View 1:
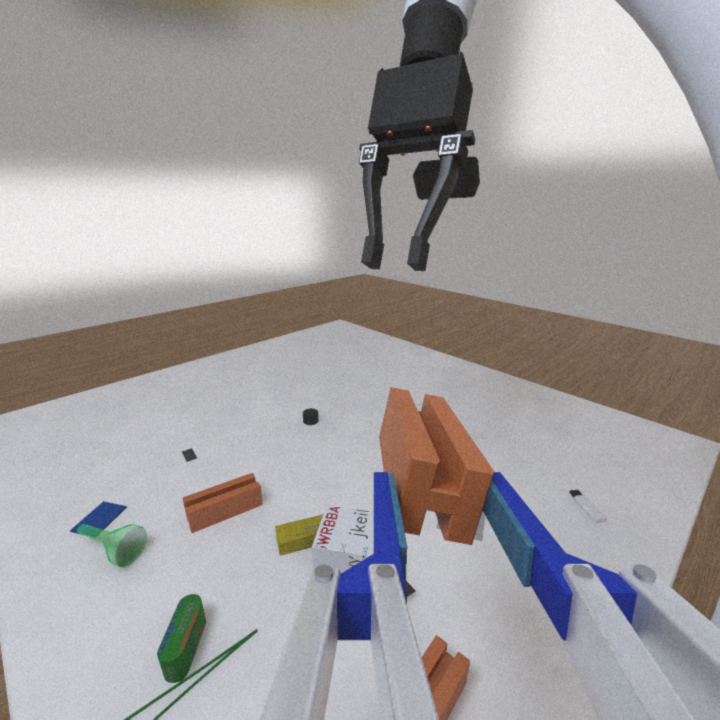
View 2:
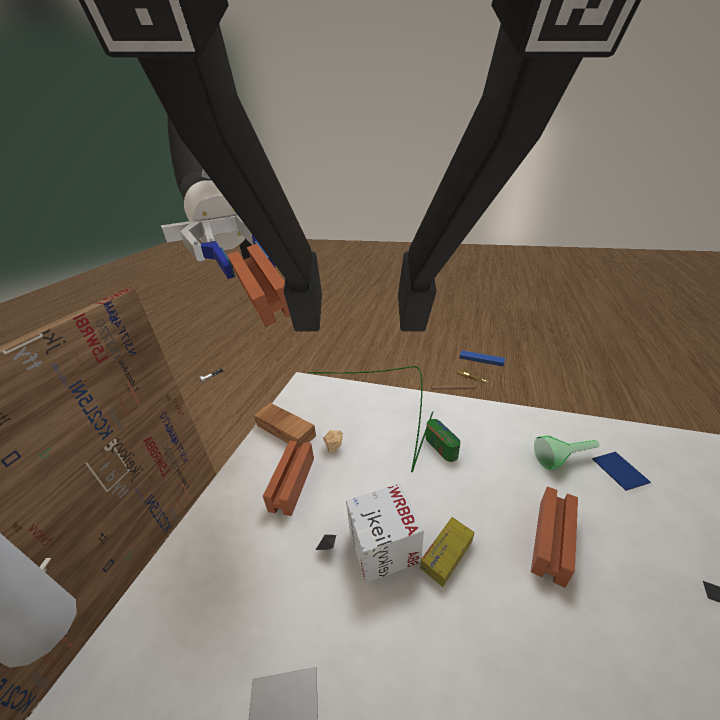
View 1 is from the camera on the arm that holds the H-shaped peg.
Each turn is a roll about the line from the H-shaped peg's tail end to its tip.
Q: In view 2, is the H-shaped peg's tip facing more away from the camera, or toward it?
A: toward

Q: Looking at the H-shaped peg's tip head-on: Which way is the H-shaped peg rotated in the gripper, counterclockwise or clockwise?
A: counterclockwise

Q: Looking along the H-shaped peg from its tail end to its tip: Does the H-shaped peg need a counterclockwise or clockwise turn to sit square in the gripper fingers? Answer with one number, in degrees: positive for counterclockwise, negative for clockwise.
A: +11.4

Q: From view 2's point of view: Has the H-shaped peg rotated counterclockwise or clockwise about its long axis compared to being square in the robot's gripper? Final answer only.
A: counterclockwise

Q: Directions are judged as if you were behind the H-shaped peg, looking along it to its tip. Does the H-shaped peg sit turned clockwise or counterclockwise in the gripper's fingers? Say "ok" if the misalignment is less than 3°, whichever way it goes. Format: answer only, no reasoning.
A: clockwise
